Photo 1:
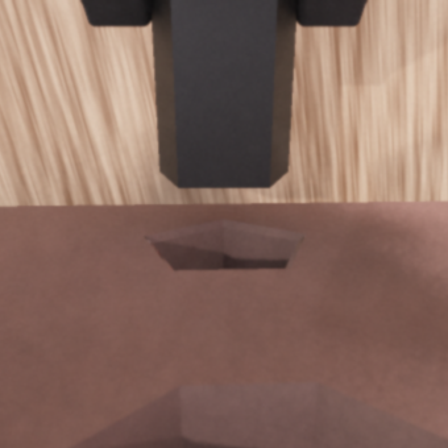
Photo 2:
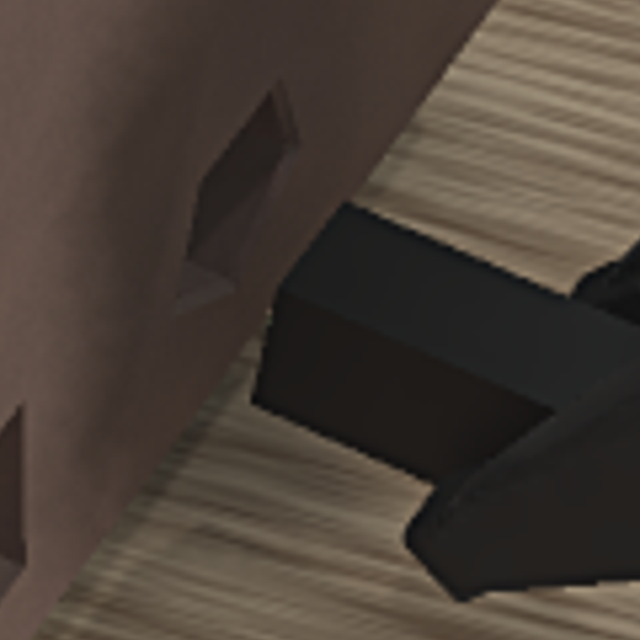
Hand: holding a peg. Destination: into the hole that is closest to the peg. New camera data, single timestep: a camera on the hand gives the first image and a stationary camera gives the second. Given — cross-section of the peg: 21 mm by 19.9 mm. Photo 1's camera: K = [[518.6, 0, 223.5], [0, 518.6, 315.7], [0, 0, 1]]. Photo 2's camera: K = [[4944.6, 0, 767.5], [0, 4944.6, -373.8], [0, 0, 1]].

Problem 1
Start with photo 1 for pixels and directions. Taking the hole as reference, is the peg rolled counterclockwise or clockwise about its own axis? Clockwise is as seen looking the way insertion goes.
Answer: Clockwise
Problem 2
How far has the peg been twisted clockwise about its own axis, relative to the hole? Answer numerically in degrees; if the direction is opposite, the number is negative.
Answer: 3
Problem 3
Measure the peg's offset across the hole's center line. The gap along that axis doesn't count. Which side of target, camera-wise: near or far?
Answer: Far.
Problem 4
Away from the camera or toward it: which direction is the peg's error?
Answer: Away from the camera.
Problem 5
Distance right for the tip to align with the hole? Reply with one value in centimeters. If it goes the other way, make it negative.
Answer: 0.04
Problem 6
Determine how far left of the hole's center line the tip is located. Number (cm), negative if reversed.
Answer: 0.04
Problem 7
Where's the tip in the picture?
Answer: (223, 175)
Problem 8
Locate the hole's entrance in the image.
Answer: (226, 243)
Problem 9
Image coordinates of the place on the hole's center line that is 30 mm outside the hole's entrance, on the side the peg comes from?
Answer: (227, 1)
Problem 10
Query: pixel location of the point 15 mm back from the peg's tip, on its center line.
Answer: (223, 69)
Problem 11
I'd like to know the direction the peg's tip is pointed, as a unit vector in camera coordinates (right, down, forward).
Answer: [0.00, 0.90, 0.44]
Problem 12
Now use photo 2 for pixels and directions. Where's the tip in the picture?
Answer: (305, 307)
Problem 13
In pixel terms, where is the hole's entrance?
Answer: (239, 202)
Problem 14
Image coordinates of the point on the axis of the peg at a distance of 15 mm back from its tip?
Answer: (445, 368)
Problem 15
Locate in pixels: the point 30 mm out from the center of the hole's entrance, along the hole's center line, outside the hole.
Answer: (523, 325)
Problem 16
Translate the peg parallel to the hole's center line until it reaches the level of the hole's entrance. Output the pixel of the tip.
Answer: (236, 277)
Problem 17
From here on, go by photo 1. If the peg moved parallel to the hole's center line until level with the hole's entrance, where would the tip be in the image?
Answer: (223, 222)
